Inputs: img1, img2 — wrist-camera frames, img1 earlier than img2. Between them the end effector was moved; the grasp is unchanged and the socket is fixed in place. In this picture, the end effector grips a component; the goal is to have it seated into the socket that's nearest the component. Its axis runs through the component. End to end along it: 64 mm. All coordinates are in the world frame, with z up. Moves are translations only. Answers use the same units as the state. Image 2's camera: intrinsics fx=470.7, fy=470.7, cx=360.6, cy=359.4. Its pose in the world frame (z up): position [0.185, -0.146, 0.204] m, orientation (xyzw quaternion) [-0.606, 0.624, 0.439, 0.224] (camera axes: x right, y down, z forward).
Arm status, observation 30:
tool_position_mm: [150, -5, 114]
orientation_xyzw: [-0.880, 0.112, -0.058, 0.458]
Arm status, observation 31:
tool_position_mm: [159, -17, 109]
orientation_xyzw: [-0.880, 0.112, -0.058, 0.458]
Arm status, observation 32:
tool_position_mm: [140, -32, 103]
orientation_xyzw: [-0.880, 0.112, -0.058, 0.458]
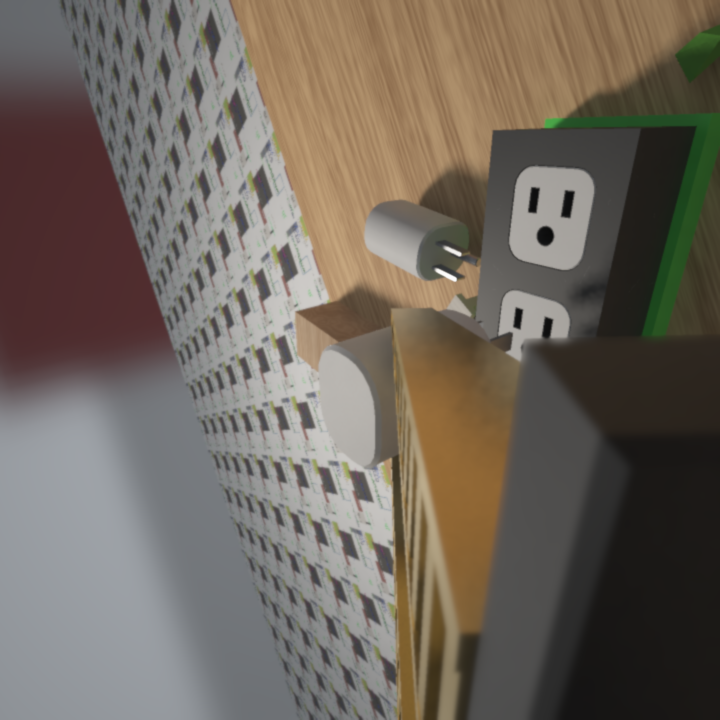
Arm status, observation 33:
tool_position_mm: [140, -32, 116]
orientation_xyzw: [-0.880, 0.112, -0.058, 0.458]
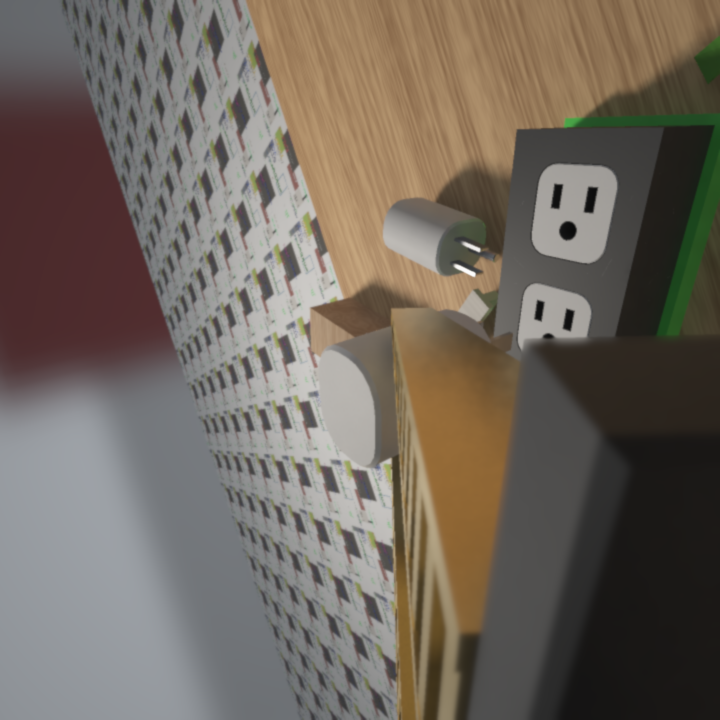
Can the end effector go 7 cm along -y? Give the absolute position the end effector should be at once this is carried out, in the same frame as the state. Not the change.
[140, -102, 116]
